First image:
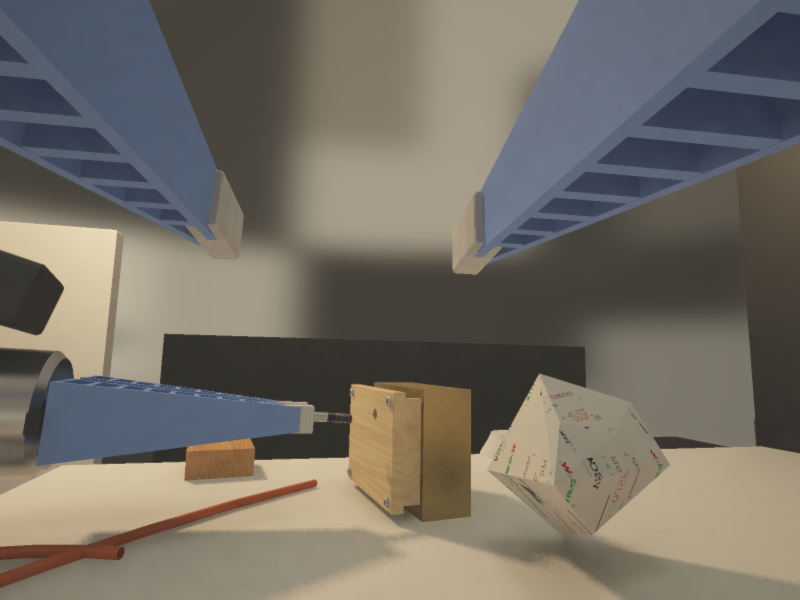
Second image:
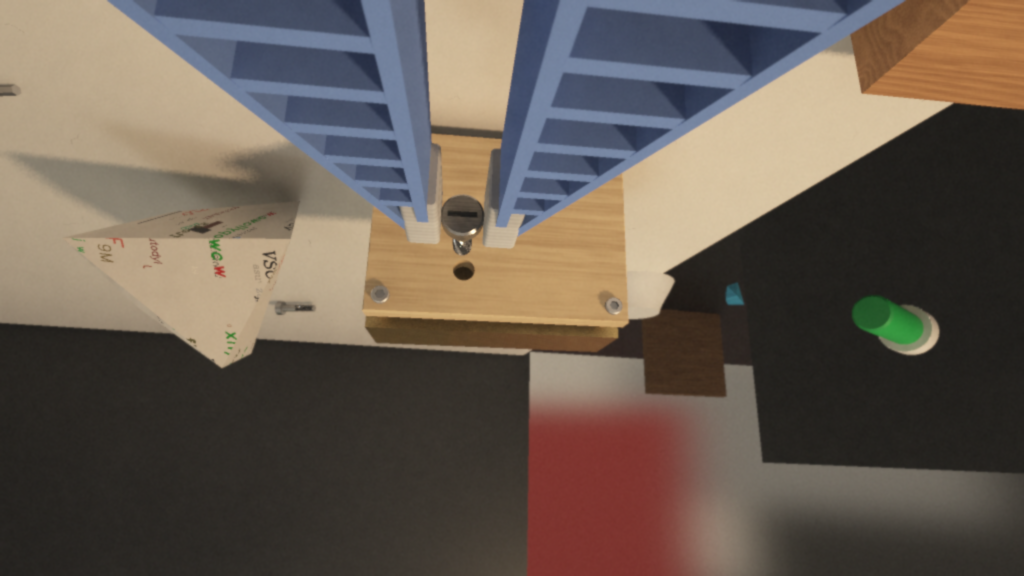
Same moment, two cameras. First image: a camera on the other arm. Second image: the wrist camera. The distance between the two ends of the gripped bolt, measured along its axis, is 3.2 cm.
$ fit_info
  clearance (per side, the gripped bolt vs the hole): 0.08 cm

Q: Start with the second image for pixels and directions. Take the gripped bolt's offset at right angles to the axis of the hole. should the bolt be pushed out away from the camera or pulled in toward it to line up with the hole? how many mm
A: pulled in toward the camera, 2 mm
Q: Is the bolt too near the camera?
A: No
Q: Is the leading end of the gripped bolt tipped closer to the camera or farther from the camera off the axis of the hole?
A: Farther
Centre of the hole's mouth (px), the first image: [375, 414]
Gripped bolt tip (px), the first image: [351, 418]
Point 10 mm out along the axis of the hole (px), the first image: [360, 414]
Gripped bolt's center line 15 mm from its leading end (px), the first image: [327, 417]
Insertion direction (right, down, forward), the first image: [0.93, 0.07, 0.36]
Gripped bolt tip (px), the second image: [462, 246]
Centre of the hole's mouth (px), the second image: [463, 270]
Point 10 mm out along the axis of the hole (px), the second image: [464, 260]
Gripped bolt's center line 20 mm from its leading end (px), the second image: [462, 227]
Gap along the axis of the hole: 16 mm
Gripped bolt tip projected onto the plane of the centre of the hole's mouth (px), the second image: [461, 263]
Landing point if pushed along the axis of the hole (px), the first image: [375, 418]
